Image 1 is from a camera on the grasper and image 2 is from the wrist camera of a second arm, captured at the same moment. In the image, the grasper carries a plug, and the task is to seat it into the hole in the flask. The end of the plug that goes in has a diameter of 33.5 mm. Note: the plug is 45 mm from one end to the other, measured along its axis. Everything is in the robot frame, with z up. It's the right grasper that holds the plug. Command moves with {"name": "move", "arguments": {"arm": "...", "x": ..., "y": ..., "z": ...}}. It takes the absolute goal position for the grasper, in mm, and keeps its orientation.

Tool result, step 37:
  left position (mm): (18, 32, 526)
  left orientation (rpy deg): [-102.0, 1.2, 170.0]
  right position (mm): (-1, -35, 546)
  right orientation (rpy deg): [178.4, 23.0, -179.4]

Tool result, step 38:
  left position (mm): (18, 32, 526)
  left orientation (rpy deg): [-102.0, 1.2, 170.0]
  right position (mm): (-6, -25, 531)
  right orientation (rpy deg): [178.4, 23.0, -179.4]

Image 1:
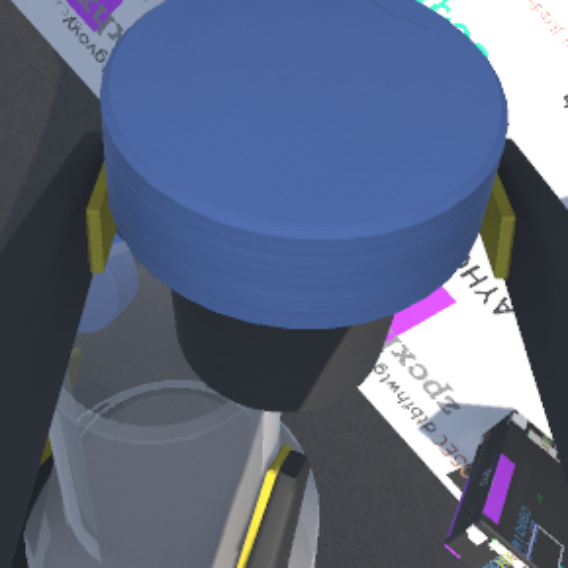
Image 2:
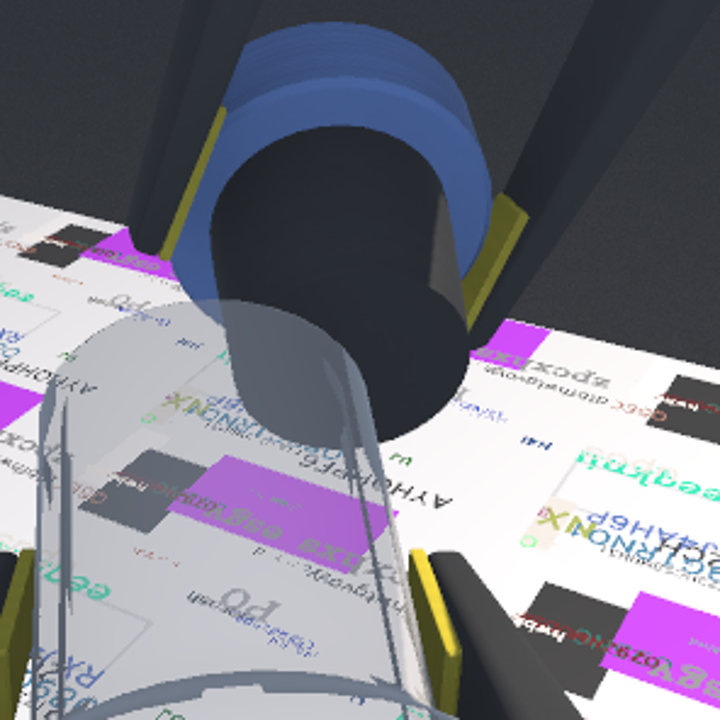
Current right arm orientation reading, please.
[178.4, 23.0, -179.4]
